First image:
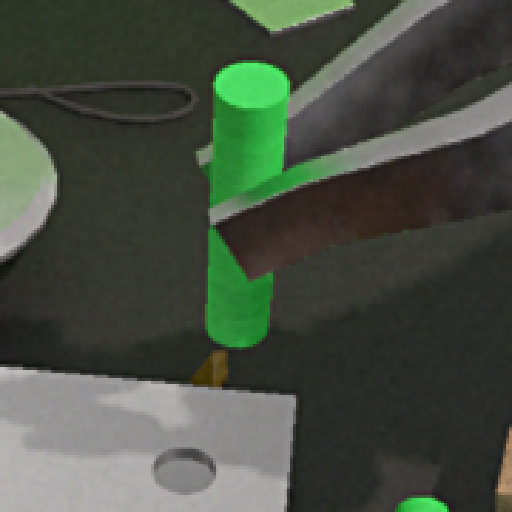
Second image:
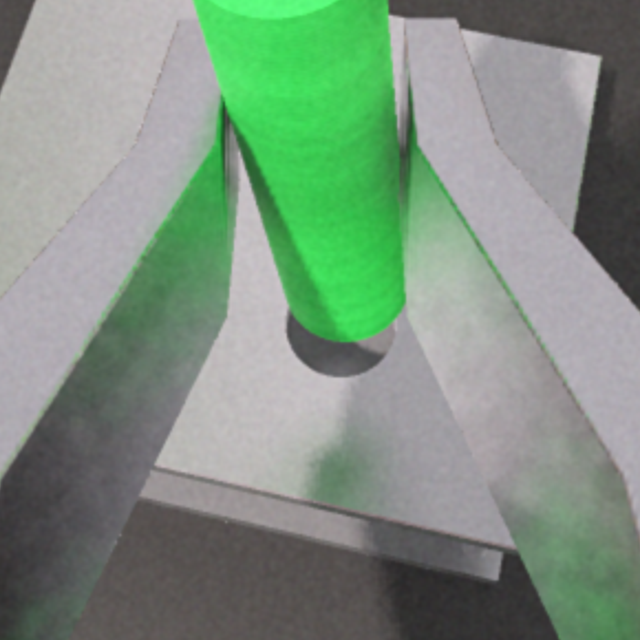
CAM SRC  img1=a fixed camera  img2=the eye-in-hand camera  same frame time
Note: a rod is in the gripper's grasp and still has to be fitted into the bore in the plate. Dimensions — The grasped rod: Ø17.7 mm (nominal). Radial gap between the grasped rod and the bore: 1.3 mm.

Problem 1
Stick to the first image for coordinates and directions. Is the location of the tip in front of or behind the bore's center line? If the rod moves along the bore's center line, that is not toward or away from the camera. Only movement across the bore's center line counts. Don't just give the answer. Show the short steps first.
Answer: The first image: tip at (237, 324), bore at (184, 470)
The second image: tip at (346, 281), bore at (340, 323)
Let g be the gap along the axis, d the offset away from the first image's camera, and s the offset to the right in the first image
s ≈ 13.0 mm
In the first image it looks 41.9 mm out along the axis: 0.69 g + 0.72 d - 0.02 s = 41.9
In the second image it looks 0.7 mm across the axis (right is positive): 0.99 d - 0.14 s = 0.7
Solving: g = 58.4 mm, d = 2.5 mm
Answer: Behind

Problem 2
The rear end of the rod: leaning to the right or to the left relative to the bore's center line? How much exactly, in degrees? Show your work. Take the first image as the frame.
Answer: Tip at (237, 324)
50 mm back along its center line: (245, 187)
If it were straight, that would be at (248, 177)
The difference has a component of 2.2 px to the left
At about 3.9 px/mm, that's 2.2 / 3.9 = 0.6 mm
Its rear end leans asin(0.6 / 50) = 1° that way, so its tip points to the right
Answer: 1 deg left

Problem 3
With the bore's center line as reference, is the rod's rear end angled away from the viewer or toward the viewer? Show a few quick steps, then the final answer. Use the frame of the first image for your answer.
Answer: Tip at (237, 324)
50 mm back along its center line: (245, 187)
If it were straight, that would be at (248, 177)
The difference has a component of 10.0 px toward the viewer
At about 2.3 px/mm, that's 10.0 / 2.3 = 4.3 mm
Its rear end leans asin(4.3 / 50) = 5° that way, so its tip points away from the viewer
Answer: Toward

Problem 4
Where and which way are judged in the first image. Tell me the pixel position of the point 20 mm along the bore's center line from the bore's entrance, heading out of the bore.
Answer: (186, 424)

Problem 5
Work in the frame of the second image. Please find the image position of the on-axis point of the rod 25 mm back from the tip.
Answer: (332, 206)

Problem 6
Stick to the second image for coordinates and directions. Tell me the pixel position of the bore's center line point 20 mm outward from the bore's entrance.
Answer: (341, 286)

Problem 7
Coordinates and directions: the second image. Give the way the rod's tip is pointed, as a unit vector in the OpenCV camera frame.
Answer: [0.08, 0.46, 0.89]

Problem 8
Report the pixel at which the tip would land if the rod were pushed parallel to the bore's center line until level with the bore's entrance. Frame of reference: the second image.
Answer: (342, 394)

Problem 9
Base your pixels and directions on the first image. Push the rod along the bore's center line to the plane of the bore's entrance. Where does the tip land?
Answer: (226, 467)

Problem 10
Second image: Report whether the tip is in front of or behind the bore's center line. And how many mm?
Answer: 13.2 mm in front

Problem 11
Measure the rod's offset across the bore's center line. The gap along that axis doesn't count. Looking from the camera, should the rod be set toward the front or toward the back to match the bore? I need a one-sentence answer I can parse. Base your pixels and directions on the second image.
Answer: It should be set toward the back.

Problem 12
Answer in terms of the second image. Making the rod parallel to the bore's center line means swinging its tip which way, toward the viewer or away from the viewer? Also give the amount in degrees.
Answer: 1 deg away

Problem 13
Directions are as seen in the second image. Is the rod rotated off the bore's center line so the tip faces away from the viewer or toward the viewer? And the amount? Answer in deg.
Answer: 1 deg toward
